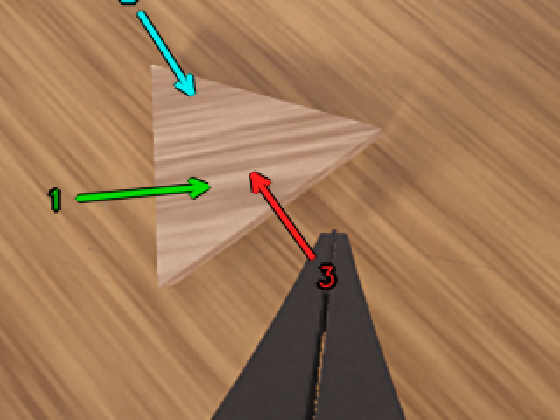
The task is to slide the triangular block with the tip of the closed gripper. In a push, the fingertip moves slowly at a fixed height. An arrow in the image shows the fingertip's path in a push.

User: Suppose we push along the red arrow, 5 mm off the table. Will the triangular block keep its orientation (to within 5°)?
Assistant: Yes
